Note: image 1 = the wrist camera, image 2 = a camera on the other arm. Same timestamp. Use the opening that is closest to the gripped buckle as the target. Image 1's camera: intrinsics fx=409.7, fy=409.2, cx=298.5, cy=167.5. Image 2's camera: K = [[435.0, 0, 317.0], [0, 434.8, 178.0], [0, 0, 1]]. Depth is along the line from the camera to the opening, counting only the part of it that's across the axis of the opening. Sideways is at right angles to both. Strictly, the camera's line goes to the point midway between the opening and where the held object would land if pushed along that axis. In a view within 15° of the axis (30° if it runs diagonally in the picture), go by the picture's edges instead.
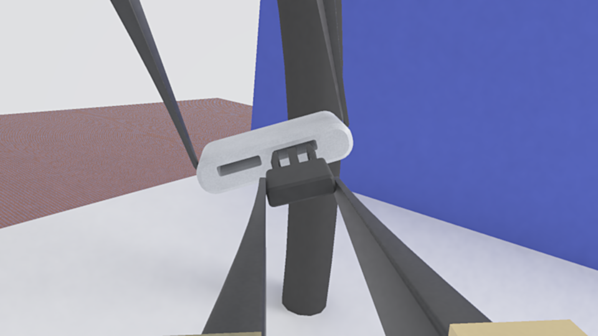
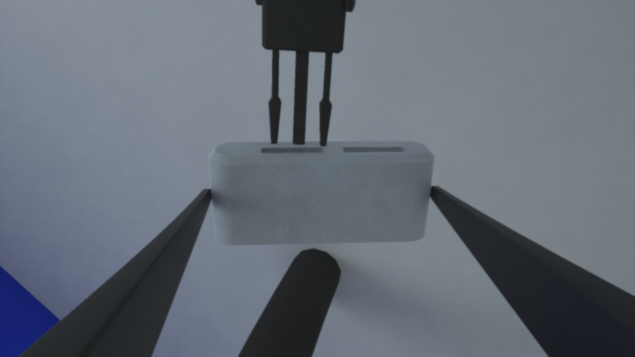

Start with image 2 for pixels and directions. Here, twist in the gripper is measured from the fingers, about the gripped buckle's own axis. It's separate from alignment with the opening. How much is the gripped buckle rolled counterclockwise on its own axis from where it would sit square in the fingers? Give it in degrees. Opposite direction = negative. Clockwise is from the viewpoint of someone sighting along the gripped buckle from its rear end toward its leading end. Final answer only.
13

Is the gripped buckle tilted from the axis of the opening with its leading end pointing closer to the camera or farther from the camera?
Farther

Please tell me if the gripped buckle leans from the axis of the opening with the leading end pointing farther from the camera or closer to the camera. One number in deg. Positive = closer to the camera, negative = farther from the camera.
-3

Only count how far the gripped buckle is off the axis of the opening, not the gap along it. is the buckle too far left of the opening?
no

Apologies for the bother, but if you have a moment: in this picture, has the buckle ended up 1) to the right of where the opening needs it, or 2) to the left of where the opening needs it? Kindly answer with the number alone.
1

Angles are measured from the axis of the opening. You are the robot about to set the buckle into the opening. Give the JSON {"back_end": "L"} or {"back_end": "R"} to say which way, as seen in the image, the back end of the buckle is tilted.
{"back_end": "R"}

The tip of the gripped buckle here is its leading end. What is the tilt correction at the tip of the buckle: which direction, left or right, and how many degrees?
Right, 2°
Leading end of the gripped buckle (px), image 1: (291, 152)
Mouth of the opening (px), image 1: (295, 150)
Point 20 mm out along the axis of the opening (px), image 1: (301, 163)
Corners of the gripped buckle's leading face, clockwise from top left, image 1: (272, 152), (309, 143), (311, 152), (274, 160)
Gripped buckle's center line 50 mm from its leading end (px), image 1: (300, 188)
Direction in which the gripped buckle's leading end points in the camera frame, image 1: [-0.08, -0.29, 0.95]
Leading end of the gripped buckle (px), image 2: (298, 142)
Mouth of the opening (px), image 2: (292, 150)
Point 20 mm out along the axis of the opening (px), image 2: (292, 89)
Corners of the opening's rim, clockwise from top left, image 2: (261, 147), (323, 147), (325, 152), (260, 153)
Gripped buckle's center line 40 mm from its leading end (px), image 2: (304, 13)
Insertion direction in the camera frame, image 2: [-0.01, 0.92, 0.38]
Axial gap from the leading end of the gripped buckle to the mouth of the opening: 2.6 mm
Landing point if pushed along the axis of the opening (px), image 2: (298, 150)
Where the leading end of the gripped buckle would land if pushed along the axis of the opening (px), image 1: (291, 150)

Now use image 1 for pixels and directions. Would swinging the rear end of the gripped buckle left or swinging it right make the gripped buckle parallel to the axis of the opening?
Right

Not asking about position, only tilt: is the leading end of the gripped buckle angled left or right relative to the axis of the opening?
Right
